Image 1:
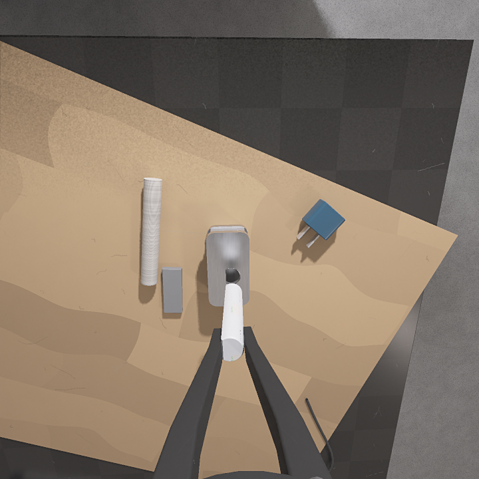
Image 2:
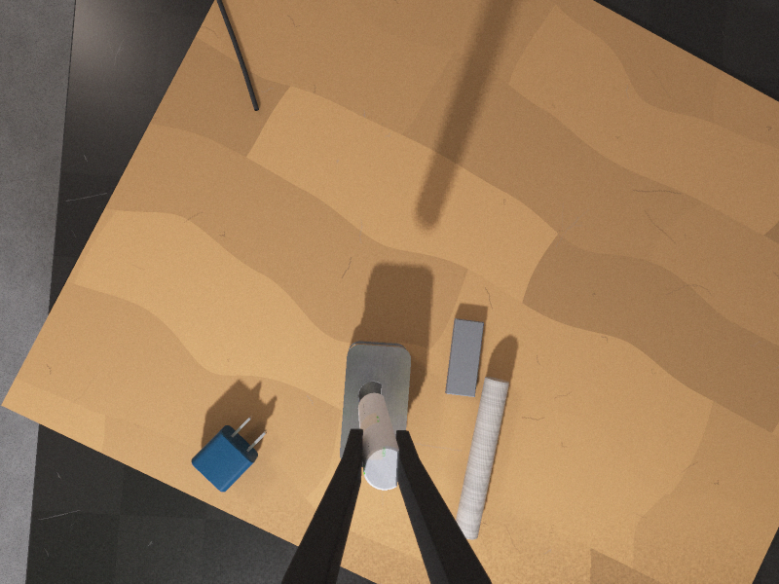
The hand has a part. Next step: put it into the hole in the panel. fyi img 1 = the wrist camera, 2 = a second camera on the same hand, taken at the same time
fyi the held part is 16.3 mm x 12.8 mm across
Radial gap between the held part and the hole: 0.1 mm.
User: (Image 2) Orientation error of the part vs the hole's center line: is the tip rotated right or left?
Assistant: Left
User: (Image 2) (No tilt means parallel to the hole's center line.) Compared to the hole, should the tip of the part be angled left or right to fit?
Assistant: Right.
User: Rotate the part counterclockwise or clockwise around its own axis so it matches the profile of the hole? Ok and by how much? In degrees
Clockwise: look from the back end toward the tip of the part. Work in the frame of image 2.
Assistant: Clockwise, 1 degree
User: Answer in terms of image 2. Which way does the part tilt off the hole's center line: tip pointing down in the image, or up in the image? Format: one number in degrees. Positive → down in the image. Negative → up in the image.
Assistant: -3
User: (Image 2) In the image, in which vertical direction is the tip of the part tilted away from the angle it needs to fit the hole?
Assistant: Up
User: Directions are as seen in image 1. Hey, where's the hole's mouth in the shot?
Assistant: (231, 276)
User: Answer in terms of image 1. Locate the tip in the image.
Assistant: (231, 292)
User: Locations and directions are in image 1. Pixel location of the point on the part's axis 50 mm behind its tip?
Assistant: (230, 325)
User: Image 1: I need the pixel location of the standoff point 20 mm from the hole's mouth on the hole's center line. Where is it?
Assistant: (231, 287)
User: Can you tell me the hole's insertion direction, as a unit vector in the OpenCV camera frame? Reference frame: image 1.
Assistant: [-0.05, -0.30, 0.95]
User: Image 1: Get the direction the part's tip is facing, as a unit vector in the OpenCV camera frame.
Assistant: [-0.01, -0.26, 0.97]
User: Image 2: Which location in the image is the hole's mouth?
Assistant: (372, 395)
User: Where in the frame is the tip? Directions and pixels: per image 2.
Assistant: (373, 408)
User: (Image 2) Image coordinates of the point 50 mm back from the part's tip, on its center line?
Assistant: (380, 443)
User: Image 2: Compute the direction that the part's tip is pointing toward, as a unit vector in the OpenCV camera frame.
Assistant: [-0.09, -0.05, 0.99]
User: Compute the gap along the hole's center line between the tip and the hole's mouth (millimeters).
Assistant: 29.5 mm
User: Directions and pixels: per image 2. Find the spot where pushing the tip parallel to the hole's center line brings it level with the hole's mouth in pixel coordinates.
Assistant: (372, 395)
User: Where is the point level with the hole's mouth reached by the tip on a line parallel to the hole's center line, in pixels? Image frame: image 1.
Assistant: (231, 276)
